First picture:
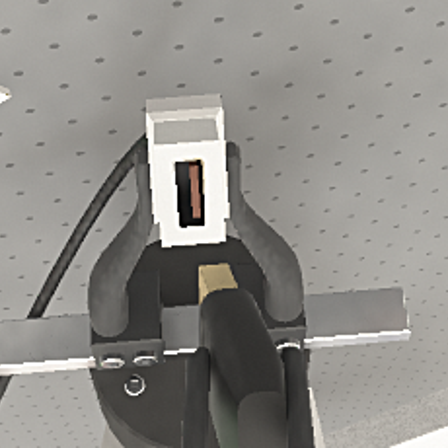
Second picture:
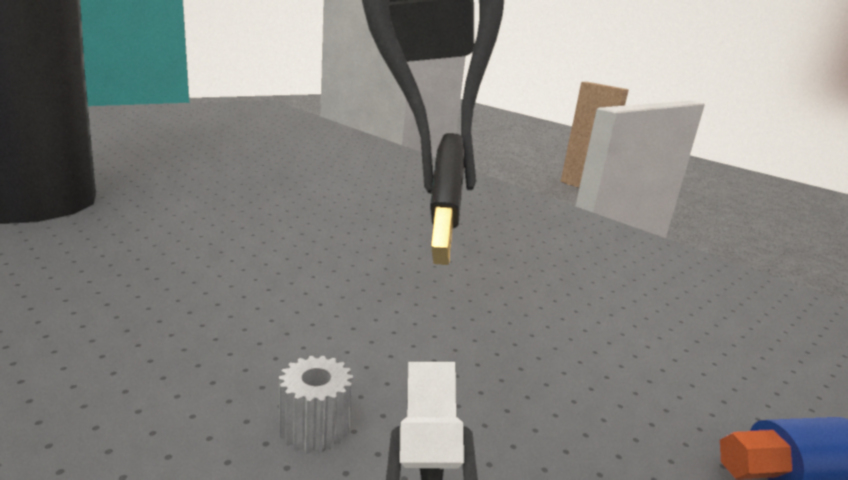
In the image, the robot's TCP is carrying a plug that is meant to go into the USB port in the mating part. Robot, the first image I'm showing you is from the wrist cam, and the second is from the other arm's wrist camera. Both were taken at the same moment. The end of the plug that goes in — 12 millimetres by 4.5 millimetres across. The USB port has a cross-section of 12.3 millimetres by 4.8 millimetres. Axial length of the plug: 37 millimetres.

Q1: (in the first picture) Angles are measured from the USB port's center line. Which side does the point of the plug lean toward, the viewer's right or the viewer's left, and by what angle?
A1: The viewer's left, 6°
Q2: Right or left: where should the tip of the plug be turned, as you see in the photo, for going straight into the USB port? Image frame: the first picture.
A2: right
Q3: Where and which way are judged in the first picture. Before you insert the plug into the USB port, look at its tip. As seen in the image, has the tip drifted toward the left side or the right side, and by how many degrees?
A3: The left side, 6 degrees
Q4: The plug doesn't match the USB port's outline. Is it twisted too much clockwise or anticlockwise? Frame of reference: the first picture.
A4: clockwise
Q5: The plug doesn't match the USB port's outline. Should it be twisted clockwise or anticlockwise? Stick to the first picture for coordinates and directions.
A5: anticlockwise
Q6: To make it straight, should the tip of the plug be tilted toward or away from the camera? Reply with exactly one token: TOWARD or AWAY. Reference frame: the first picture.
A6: TOWARD
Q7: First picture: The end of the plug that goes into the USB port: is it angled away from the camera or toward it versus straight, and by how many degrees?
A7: Away from the camera, 2°
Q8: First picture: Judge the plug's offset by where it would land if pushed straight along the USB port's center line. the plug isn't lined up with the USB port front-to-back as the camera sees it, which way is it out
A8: back, away from the camera
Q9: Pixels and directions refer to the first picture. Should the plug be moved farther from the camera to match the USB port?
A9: No
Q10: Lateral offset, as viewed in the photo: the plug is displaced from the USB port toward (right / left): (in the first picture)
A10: Right
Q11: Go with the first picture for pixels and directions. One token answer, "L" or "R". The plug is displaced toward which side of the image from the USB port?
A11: R
